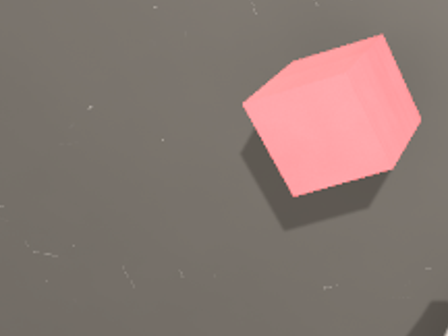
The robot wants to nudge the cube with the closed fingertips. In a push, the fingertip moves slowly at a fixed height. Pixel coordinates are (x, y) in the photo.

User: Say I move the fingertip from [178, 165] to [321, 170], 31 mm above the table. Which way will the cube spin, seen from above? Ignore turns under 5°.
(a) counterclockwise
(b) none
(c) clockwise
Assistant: a

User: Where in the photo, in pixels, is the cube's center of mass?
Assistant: [339, 112]
